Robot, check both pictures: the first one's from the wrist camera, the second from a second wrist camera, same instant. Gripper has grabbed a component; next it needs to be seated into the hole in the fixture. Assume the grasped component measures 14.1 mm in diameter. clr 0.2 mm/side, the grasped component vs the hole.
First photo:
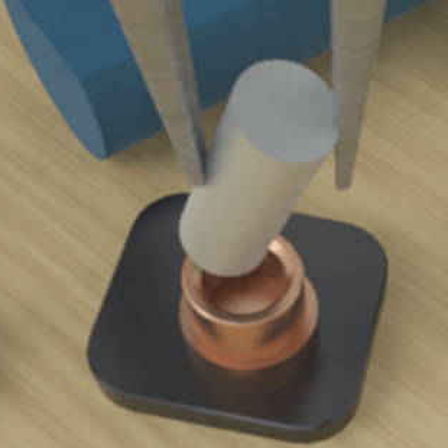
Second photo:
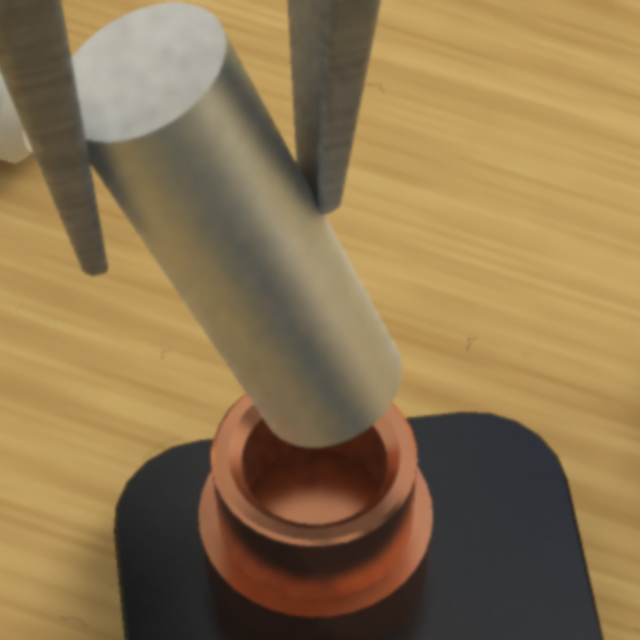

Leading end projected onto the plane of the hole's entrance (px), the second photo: [332, 448]
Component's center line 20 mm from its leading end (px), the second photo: [244, 242]
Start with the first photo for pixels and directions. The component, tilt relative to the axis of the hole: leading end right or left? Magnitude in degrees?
16° left
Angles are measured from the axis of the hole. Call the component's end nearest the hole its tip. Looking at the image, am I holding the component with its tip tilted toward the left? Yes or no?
Yes
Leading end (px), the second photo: [331, 385]
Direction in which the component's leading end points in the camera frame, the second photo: [0.29, 0.47, 0.83]
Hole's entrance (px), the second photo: [314, 454]
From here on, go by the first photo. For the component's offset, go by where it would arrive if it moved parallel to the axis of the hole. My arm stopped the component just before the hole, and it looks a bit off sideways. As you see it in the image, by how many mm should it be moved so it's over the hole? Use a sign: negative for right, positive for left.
-2 mm
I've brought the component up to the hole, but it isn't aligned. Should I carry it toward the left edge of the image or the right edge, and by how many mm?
The right edge, 2 mm
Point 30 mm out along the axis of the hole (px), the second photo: [308, 260]
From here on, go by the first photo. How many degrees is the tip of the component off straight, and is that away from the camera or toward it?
15°, away from the camera
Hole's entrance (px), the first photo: [242, 273]
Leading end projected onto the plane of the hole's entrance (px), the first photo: [231, 273]
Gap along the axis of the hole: 11 mm
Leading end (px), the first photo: [224, 234]
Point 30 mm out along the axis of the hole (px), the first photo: [223, 154]
